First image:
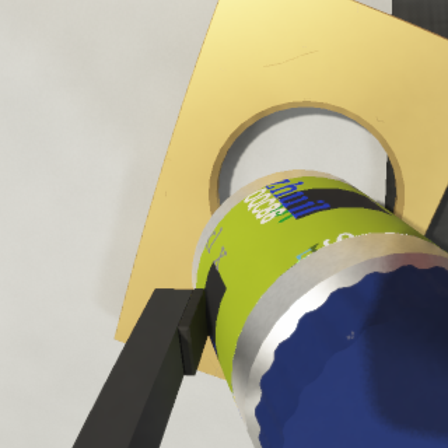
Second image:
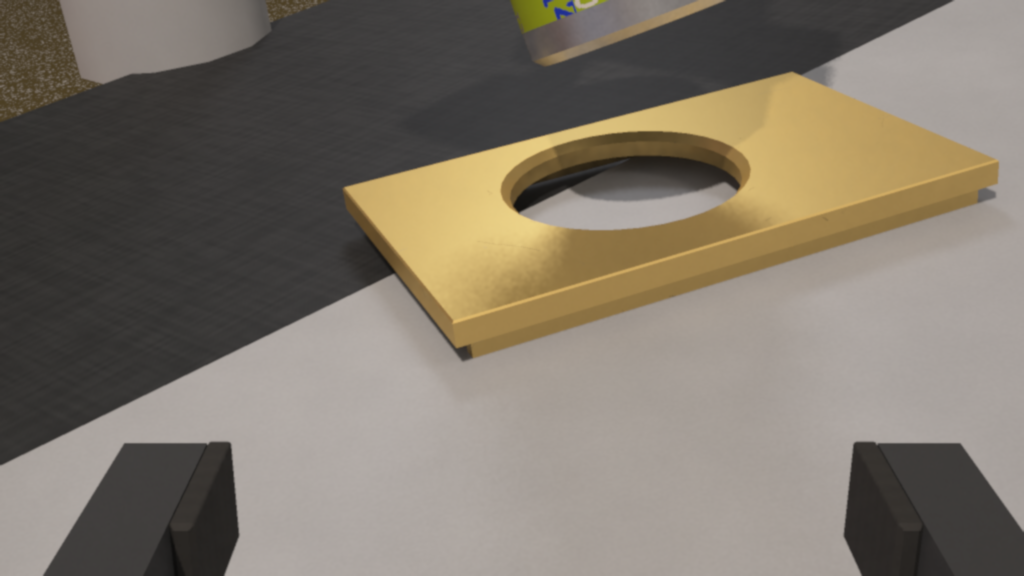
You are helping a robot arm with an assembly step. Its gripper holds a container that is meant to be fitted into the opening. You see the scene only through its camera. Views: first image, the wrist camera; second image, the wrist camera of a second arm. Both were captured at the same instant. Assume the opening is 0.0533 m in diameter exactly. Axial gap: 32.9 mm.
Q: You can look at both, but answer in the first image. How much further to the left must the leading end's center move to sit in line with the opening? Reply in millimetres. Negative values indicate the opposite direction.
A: -1.6

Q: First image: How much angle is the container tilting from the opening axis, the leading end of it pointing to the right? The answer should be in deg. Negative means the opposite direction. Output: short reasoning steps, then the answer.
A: Leading end at (290, 265)
50 mm back along its center line: (376, 374)
If it were straight, that would be at (273, 383)
The difference has a component of 102.1 px to the right
At about 5.77 px/mm, that's 102.1 / 5.77 = 17.7 mm
Its tail end leans asin(17.7 / 50) = 21° that way, so its leading end points to the left
Answer: -21

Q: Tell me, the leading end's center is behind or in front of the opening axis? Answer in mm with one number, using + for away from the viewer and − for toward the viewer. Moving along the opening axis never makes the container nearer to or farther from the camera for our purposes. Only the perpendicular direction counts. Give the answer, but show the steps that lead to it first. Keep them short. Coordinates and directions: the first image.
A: The first image: leading end at (290, 265), opening at (306, 199)
The second image: leading end at (640, 30), opening at (624, 176)
Let g be the gap along the axis, d the offset away from the first image's camera, and s the offset to the right in the first image
s ≈ -1.6 mm
In the first image it looks 16.5 mm out along the axis: 0.31 g + 0.95 d + 0.01 s = 16.5
In the second image it looks 31.5 mm out along the axis: 0.92 g + 0.23 d + 0.3 s = 31.5
Solving: g = 33.1 mm, d = 6.6 mm
Answer: 6.6

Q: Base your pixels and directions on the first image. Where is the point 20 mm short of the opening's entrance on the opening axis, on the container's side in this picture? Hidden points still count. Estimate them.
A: (303, 222)

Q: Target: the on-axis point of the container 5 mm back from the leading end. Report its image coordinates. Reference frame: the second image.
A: (633, 8)

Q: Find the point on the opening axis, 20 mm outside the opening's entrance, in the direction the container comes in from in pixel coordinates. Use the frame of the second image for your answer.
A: (617, 93)

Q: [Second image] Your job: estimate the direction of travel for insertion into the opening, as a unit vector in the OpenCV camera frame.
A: [0.12, 0.88, 0.46]

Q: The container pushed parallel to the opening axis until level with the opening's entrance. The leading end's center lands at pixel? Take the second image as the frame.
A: (650, 169)

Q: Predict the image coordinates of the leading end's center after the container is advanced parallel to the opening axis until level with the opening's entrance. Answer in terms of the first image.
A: (297, 219)

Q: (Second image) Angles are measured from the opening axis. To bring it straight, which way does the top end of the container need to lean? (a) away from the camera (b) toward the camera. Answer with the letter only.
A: b
